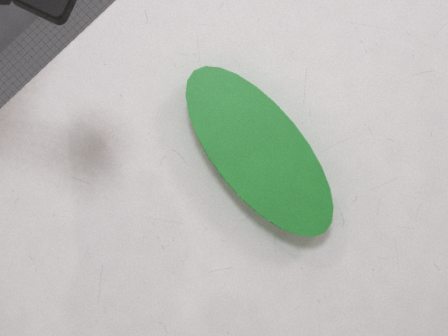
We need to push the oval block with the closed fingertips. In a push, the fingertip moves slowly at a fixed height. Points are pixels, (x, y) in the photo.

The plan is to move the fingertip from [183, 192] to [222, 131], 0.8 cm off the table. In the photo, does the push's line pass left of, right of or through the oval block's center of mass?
Left of it

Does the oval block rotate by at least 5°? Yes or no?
Yes
